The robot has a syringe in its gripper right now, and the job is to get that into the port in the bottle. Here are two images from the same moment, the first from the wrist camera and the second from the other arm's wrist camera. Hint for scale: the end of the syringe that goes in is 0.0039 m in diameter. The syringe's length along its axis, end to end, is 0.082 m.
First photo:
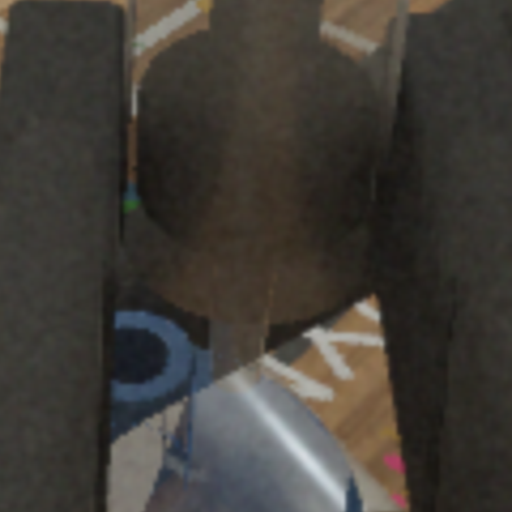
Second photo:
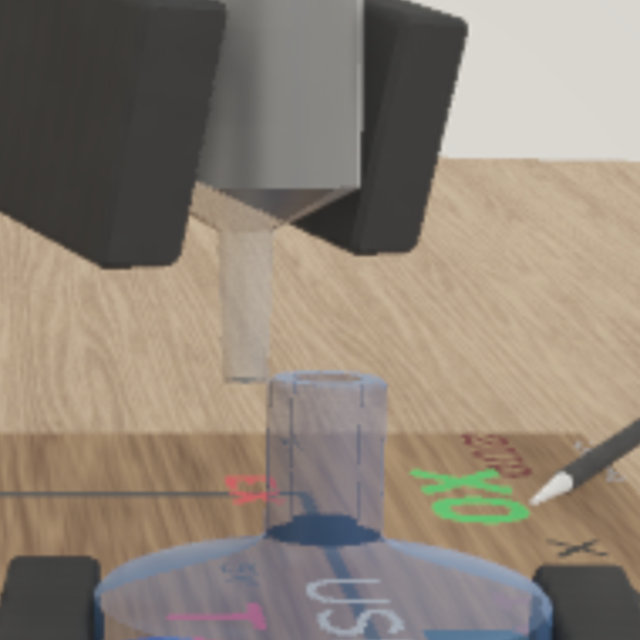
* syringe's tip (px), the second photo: (245, 380)
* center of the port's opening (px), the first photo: (131, 355)

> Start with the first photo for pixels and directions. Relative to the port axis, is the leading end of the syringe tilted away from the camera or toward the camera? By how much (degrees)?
away, 1.3 degrees
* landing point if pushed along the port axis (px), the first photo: (235, 376)

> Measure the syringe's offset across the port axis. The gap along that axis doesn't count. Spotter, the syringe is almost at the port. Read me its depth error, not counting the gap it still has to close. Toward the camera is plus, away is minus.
+1.1 mm

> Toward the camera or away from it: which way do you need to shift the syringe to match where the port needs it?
Away
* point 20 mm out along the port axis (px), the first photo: (142, 123)
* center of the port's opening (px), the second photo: (327, 377)
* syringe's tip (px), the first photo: (235, 374)
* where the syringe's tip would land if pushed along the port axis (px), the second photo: (245, 383)
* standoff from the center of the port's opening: 0.0002 m

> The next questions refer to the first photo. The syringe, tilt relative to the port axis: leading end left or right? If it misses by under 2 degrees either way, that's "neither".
neither
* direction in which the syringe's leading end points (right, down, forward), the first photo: [-0.02, 0.79, 0.61]
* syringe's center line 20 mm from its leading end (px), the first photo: (254, 147)
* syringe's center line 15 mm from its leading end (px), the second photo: (245, 162)

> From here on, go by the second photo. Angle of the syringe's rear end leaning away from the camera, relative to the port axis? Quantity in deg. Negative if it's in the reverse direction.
1.0
